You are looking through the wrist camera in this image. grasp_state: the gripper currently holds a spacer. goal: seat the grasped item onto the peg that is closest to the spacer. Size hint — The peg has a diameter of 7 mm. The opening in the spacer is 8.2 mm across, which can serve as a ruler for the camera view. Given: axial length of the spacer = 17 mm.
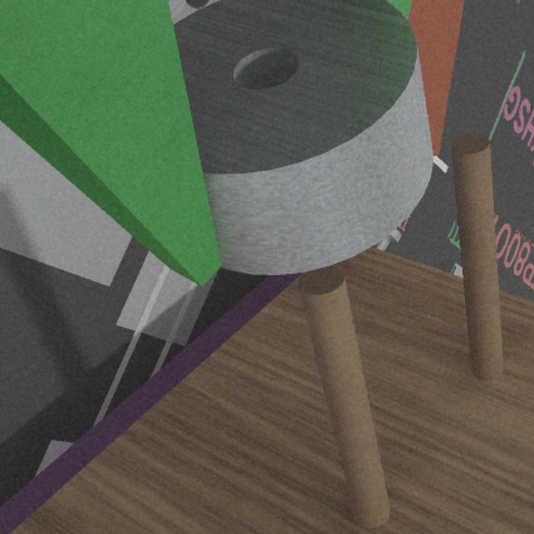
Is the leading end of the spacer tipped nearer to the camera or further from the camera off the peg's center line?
further

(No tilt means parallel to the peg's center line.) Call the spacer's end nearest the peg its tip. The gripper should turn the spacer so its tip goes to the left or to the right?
So the tip goes to the left.

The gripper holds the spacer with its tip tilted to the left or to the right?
The tip is tilted to the right.
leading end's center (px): (298,171)
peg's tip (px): (321,279)
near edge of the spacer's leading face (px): (321,269)
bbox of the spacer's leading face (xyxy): [167, 85, 432, 276]
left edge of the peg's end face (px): (298,284)
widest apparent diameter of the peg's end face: 47 px
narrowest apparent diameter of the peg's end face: 28 px
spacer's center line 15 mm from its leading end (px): (271,84)
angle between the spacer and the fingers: 8 degrees
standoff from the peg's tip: 19.0 mm
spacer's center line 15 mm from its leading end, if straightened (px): (276,71)
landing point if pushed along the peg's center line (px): (322,279)
